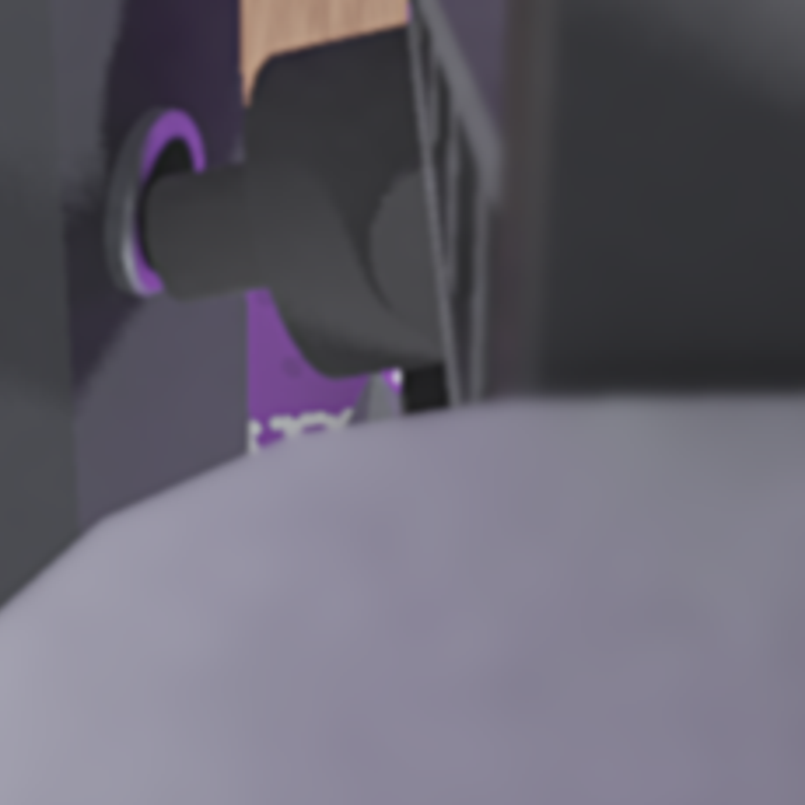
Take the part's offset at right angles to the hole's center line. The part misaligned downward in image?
Yes
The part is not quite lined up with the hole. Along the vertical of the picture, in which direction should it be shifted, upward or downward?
Upward
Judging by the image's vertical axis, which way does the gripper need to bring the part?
Up
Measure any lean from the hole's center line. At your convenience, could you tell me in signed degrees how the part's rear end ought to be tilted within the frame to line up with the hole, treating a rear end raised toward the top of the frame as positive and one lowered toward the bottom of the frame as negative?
-19°
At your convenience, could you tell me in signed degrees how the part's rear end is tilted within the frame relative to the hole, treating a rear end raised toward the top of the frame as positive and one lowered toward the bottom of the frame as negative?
+19°
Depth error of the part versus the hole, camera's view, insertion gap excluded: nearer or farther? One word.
nearer
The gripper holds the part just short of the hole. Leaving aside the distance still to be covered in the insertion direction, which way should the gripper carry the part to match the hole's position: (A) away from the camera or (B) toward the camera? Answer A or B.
A
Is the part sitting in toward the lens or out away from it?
in
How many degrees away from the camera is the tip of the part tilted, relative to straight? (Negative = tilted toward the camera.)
4°
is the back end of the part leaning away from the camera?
no
